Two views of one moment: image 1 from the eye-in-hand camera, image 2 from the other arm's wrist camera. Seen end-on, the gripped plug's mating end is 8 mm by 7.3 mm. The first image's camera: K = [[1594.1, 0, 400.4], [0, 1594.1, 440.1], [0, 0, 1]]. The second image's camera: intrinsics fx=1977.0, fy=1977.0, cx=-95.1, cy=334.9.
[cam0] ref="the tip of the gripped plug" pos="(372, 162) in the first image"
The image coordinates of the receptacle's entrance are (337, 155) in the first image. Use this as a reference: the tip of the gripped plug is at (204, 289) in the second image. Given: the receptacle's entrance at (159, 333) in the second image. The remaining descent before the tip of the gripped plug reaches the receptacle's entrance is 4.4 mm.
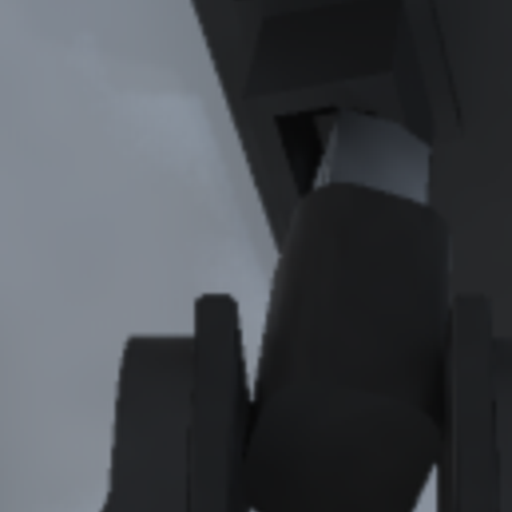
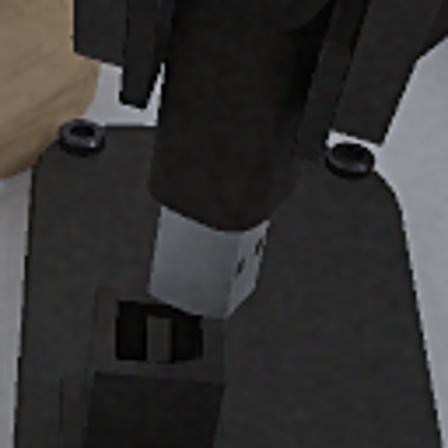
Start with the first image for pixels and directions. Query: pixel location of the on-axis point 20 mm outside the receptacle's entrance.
(311, 311)

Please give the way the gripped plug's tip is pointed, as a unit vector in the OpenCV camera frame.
[0.05, -0.70, 0.72]

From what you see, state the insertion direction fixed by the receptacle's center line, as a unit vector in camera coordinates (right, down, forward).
[0.06, -0.67, 0.74]

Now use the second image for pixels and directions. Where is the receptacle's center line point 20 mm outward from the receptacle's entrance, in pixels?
(188, 154)

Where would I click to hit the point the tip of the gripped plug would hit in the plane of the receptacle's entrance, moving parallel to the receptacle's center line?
(197, 326)

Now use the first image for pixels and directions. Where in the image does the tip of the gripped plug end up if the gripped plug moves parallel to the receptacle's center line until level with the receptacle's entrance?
(376, 131)

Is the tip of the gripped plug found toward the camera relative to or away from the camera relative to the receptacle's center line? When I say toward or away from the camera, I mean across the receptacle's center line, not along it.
toward

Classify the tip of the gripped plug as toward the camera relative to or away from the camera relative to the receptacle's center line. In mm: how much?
toward, 3 mm

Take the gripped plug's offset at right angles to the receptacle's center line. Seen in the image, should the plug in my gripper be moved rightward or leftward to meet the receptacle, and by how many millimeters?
Leftward, 3 mm

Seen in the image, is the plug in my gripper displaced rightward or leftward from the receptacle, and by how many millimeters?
Rightward, 3 mm

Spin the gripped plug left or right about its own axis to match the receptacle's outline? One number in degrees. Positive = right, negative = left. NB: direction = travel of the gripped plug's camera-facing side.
-30

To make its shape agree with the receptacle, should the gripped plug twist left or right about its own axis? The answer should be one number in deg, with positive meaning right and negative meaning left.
-30

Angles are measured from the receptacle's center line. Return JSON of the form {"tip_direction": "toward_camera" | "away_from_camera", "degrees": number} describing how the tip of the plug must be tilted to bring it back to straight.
{"tip_direction": "away_from_camera", "degrees": 2}

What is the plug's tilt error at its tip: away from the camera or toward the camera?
The tip is off by 2° toward the camera.
